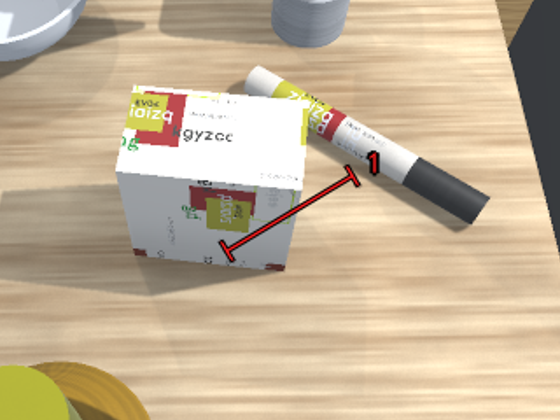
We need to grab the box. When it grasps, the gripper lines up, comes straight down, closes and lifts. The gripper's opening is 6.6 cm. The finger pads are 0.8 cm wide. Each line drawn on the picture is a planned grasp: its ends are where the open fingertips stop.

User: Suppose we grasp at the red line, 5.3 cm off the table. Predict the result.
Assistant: It slips out as the fingers close.
